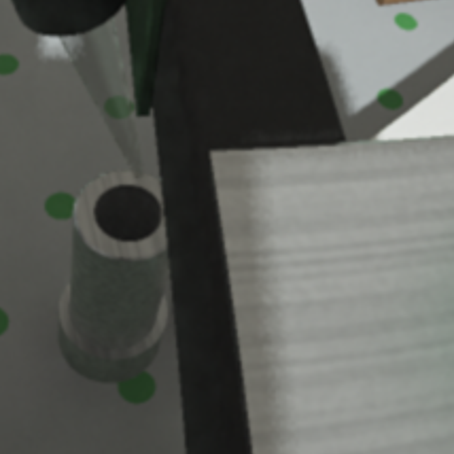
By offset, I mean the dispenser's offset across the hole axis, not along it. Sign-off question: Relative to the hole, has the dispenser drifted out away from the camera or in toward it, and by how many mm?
In toward the camera, 1 mm

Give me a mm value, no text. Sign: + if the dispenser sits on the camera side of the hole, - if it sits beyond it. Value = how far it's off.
1

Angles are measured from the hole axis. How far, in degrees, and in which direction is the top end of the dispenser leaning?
16° to the left

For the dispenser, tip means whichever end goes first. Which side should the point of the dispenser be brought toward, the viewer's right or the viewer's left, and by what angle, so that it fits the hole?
The viewer's left, 16°

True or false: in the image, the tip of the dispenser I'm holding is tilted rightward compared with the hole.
True

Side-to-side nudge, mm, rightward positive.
-1 mm

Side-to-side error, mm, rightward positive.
1 mm
